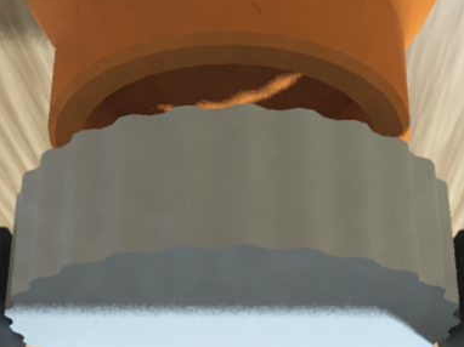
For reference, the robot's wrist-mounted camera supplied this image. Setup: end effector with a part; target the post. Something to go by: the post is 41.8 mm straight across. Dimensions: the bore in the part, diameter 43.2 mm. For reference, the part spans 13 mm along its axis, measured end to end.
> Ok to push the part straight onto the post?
Yes. It's lined up and straight, so push it straight on.
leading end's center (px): (231, 223)
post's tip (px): (228, 154)
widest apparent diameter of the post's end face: 348 px
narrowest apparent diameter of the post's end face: 182 px
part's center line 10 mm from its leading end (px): (231, 306)
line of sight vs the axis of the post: 60 deg
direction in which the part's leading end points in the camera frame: [0.01, -0.95, 0.32]
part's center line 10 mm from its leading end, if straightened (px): (230, 306)
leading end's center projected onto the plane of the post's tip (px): (232, 154)
